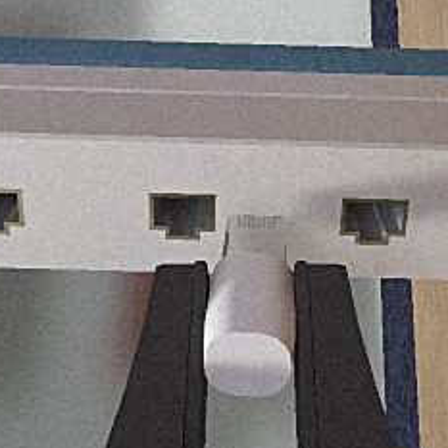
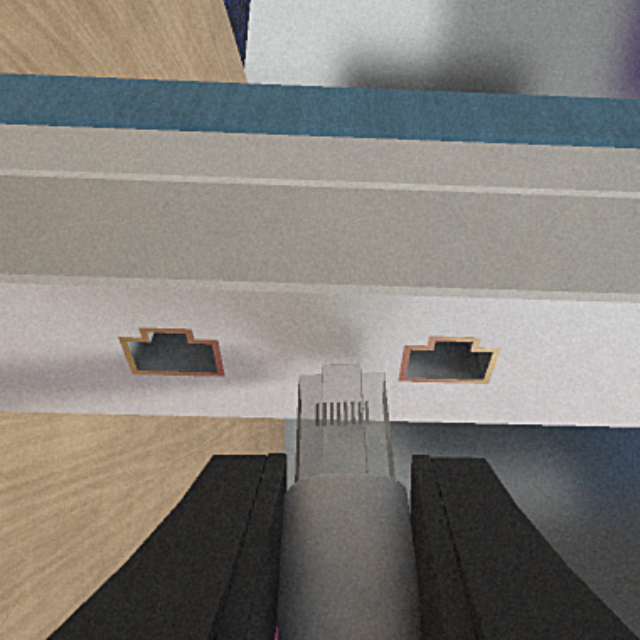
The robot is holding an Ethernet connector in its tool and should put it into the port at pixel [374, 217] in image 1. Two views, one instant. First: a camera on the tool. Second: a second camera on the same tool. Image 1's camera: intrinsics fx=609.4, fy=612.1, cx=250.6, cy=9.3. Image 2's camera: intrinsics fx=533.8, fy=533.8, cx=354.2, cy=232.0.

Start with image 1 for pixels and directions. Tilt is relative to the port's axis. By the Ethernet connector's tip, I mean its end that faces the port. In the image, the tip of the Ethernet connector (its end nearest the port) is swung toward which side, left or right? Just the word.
right
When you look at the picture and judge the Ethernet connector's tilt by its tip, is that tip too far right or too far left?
The tip is too far right.
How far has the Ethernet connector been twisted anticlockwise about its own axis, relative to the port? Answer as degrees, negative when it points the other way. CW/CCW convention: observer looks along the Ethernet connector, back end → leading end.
2
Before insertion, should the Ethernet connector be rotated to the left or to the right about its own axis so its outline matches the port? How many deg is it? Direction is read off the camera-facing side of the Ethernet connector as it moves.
Right, 2°
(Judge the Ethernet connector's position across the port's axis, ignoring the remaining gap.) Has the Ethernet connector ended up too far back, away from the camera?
No
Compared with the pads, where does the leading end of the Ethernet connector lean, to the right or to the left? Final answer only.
Right
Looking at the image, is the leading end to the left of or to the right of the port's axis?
Left
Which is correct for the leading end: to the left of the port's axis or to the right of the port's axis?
Left
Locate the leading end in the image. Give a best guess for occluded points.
(256, 229)
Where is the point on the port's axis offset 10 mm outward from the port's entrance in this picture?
(383, 248)
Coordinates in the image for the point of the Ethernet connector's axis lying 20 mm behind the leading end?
(251, 302)
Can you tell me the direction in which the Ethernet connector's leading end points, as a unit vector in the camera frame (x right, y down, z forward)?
[0.05, -0.27, 0.96]
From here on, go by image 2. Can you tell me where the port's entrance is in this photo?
(173, 357)
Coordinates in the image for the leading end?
(341, 386)
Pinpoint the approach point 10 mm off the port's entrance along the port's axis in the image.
(154, 420)
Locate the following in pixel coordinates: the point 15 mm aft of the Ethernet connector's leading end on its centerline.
(345, 496)
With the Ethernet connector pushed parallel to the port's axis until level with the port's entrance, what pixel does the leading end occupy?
(342, 360)
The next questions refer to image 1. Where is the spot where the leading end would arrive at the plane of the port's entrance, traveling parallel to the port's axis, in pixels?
(256, 216)
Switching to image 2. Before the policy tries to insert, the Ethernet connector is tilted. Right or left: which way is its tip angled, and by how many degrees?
Left, 3 degrees
